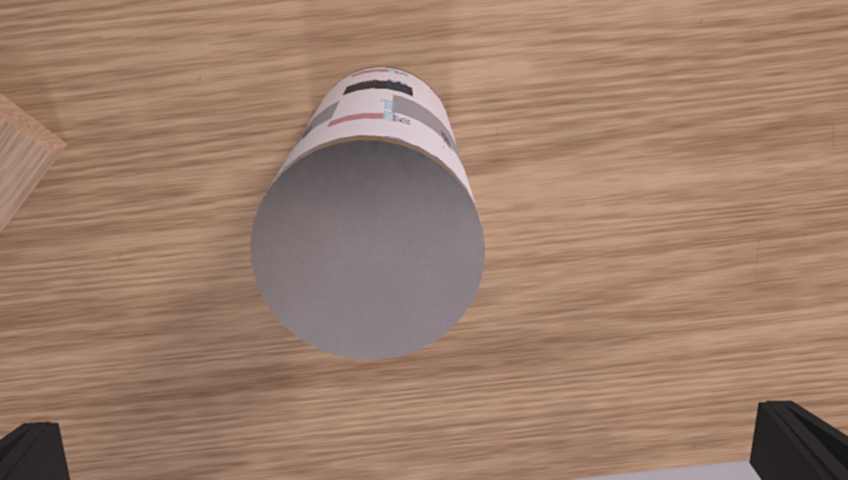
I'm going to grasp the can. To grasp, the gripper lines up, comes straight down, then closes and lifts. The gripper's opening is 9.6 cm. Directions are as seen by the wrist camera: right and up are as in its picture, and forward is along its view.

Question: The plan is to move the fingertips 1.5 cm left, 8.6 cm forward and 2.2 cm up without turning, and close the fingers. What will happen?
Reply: It's held firmly, and lifts cleanly.

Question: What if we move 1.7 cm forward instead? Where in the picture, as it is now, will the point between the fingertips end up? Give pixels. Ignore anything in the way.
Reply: [414, 415]

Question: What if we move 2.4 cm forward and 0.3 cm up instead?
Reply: [414, 389]

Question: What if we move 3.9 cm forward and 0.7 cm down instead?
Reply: [415, 424]
